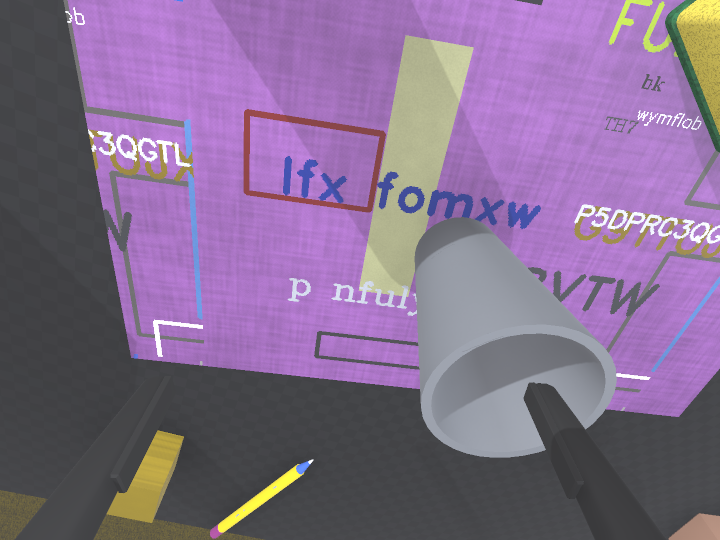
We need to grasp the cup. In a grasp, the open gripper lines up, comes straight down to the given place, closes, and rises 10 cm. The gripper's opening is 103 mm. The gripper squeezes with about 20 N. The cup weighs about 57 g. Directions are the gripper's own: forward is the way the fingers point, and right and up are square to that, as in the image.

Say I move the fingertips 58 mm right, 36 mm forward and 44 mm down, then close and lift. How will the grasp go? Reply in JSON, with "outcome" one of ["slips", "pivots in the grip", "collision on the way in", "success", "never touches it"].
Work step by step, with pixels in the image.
Open fingertips: [365, 394] and [603, 398]
Their height above the table: 75 mm
Way in: clear.
The fingers overlap it by 26 mm from their tips.
They meet a corner or a slope.
That's too steep for friction to hold.
Answer: {"outcome": "slips"}

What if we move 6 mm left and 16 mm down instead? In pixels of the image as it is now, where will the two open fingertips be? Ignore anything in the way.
[166, 419] and [494, 424]

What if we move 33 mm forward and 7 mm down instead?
[213, 330] and [489, 335]
